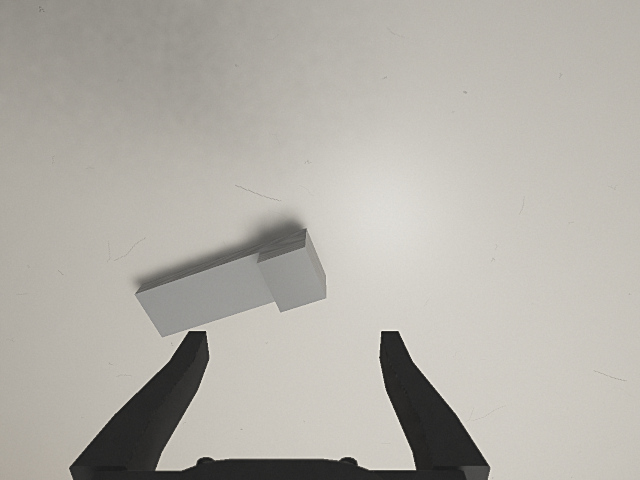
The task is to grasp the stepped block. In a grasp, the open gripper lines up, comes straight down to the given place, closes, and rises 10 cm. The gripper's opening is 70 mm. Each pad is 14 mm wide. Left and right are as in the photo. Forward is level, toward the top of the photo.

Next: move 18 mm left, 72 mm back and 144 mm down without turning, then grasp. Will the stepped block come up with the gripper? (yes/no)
no

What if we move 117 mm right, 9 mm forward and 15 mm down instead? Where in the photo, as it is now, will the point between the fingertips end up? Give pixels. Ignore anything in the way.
(566, 304)

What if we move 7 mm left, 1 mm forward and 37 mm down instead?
(284, 295)

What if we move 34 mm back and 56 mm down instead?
(301, 330)

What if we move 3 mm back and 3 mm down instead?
(294, 346)
